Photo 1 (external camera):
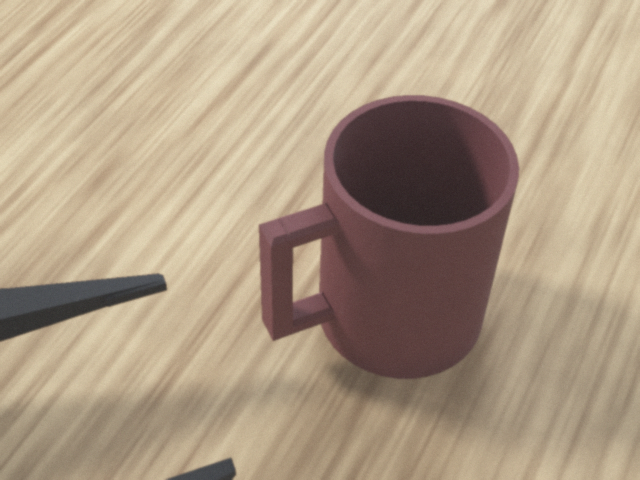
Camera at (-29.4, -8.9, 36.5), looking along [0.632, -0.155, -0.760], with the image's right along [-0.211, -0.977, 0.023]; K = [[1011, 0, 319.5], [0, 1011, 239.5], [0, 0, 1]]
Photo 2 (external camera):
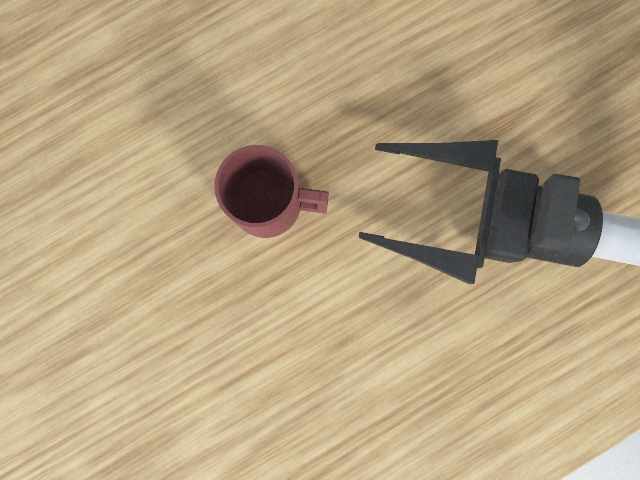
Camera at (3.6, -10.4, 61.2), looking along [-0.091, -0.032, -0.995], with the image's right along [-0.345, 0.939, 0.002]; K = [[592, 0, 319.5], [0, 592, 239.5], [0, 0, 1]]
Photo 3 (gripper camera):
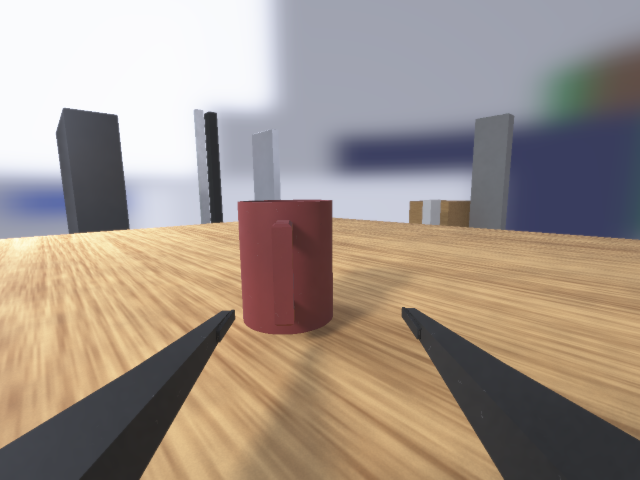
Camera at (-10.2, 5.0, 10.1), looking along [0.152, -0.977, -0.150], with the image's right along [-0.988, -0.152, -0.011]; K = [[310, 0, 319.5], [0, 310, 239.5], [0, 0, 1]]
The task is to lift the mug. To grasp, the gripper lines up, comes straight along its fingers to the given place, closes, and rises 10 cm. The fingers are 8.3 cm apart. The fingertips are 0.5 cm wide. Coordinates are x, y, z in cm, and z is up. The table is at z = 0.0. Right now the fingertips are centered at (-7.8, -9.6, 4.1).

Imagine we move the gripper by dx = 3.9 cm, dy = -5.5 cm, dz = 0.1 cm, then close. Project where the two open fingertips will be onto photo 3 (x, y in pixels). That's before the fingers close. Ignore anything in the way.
(215, 280) and (335, 278)

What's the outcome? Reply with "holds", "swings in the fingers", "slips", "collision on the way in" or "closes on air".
holds
